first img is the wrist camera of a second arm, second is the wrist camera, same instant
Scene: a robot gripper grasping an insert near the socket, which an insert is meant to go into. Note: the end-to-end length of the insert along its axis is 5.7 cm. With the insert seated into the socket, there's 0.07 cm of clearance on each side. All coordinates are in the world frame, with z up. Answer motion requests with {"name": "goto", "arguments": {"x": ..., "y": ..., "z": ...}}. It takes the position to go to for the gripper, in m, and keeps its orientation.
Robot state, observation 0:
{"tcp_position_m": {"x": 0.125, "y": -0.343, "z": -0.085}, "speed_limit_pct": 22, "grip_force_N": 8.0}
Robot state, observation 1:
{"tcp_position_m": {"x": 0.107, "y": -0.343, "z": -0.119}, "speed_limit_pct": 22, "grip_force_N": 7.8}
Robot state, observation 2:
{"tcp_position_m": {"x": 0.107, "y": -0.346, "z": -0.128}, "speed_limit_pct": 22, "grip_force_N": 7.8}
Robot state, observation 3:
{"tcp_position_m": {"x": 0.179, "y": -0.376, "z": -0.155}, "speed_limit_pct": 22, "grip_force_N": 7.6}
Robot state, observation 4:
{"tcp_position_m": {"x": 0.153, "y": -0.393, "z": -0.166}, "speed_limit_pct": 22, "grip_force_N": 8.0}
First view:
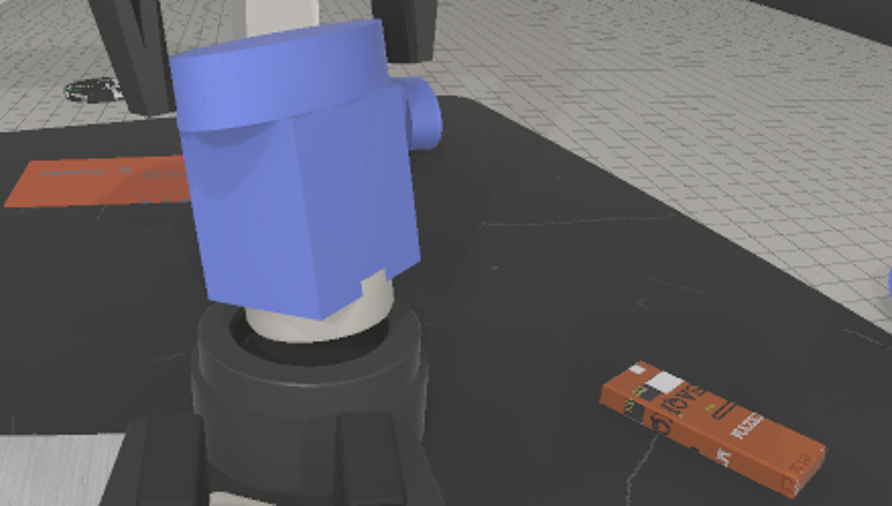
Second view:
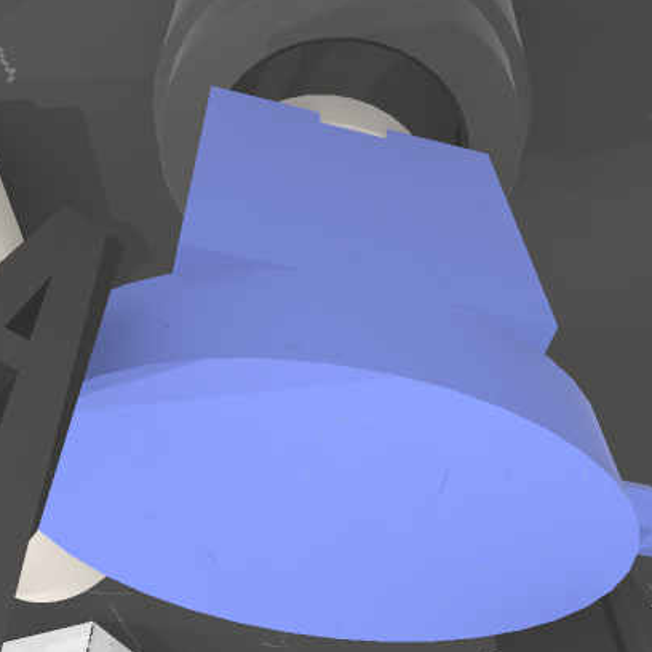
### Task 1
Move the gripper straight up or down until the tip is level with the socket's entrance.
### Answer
{"name": "goto", "arguments": {"x": 0.153, "y": -0.393, "z": -0.171}}

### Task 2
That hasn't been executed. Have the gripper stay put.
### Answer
{"name": "goto", "arguments": {"x": 0.153, "y": -0.393, "z": -0.166}}

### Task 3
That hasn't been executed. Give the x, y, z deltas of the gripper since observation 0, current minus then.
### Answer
{"x": 0.028, "y": -0.050, "z": -0.081}

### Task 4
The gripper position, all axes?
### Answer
{"x": 0.153, "y": -0.393, "z": -0.166}
